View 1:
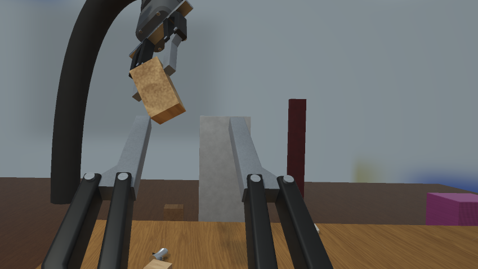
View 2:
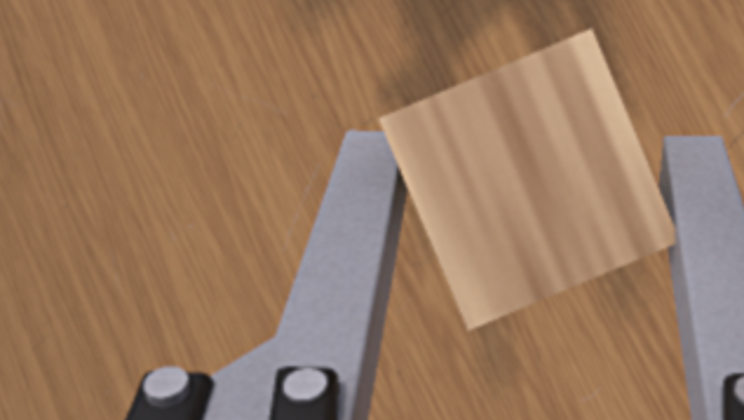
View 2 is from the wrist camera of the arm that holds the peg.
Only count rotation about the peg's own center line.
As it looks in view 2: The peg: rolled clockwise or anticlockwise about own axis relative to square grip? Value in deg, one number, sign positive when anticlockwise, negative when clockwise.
24
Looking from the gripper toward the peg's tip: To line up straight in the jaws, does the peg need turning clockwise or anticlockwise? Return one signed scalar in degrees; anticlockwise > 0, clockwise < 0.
-24
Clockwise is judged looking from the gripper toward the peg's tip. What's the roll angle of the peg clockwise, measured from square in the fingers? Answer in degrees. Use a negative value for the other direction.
-24
